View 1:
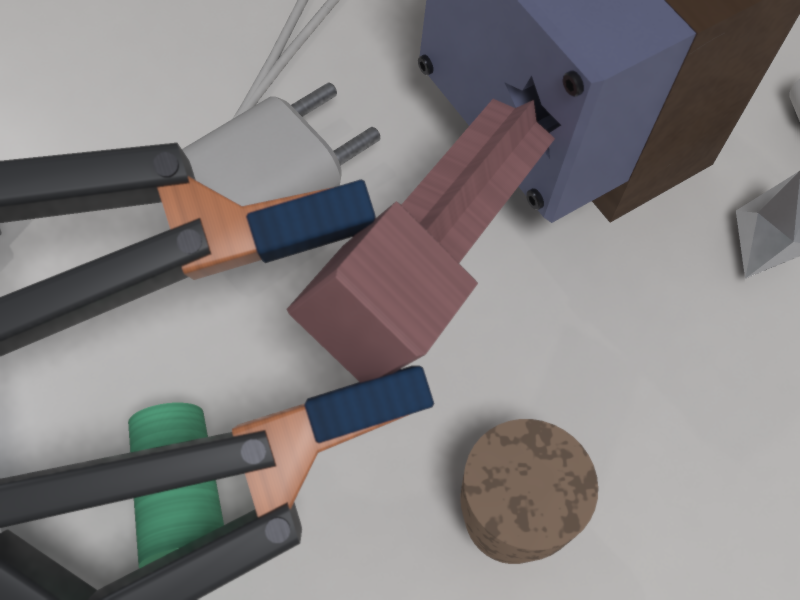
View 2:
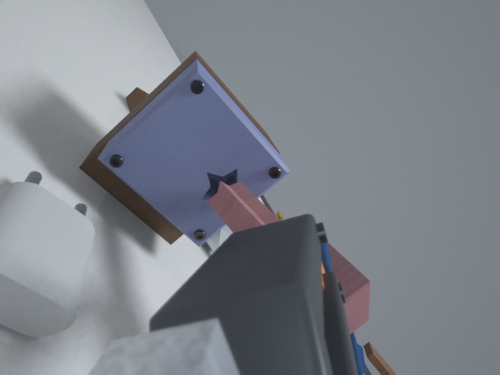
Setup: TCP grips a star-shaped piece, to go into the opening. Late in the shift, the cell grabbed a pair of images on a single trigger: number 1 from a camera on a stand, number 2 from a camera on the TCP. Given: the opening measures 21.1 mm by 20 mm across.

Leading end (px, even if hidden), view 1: (521, 124)
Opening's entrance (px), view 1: (532, 115)
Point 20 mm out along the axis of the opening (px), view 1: (461, 151)
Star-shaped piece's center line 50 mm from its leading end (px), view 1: (411, 259)
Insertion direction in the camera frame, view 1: [0.84, -0.46, 0.30]
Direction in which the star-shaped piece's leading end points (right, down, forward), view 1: [0.51, -0.64, 0.58]
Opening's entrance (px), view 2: (224, 189)
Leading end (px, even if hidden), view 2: (224, 194)
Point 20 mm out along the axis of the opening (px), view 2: (228, 210)
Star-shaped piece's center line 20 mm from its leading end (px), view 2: (249, 221)
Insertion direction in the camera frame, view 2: [-0.14, -0.40, 0.90]
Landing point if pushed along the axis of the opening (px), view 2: (223, 191)
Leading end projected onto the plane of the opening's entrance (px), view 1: (533, 118)
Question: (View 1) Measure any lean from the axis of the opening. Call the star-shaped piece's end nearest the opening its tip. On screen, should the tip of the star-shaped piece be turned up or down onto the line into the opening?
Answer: down
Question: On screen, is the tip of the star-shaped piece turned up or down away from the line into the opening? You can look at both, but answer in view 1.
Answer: up
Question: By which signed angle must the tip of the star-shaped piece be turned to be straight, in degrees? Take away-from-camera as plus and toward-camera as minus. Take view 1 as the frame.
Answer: -22°
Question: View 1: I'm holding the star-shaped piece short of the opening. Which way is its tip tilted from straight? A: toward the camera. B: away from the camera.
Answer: B
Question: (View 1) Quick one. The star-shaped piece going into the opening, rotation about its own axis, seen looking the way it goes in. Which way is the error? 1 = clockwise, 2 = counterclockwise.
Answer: 1
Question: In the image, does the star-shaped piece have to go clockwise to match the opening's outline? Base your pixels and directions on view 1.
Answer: No.
